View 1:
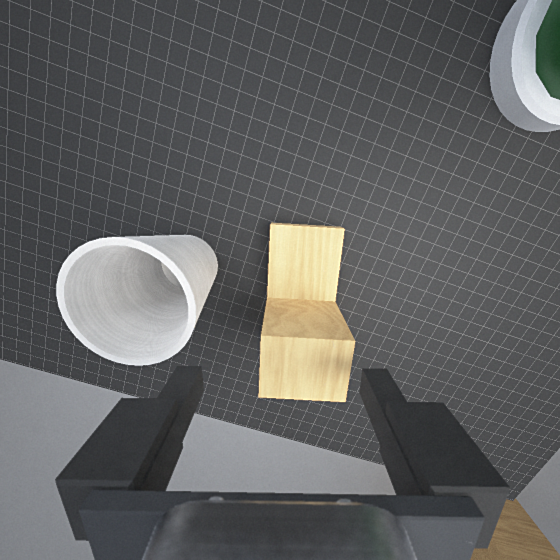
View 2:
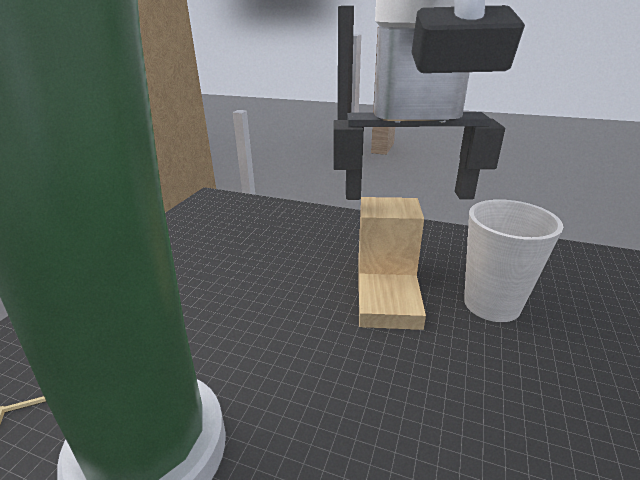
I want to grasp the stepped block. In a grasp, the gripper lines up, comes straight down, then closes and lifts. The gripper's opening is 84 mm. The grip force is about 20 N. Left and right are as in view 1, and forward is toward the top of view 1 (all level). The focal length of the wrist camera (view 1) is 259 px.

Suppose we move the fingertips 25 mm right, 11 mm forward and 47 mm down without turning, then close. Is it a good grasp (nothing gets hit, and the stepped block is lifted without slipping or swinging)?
Yes.

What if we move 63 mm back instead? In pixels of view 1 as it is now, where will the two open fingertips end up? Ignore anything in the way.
(212, 464) and (350, 466)
